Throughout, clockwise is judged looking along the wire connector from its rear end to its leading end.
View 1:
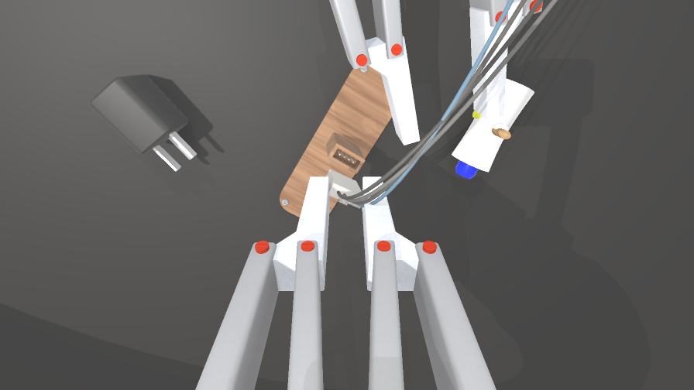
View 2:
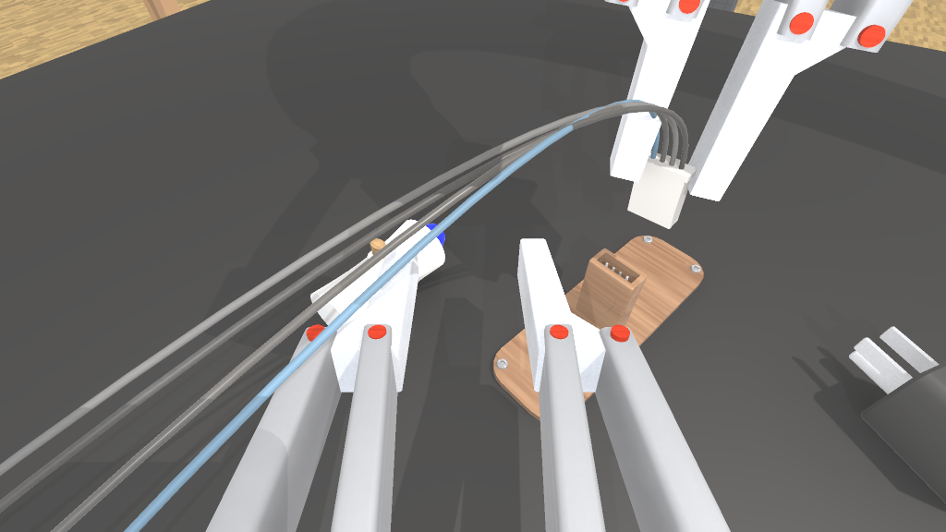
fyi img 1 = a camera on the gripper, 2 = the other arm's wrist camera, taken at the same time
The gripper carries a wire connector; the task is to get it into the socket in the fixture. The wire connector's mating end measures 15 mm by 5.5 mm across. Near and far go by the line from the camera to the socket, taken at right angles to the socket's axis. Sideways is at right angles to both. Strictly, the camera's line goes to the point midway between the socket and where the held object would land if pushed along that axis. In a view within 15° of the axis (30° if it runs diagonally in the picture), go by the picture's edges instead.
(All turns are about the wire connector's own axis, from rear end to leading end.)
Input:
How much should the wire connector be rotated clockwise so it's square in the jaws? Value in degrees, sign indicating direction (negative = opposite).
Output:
-29
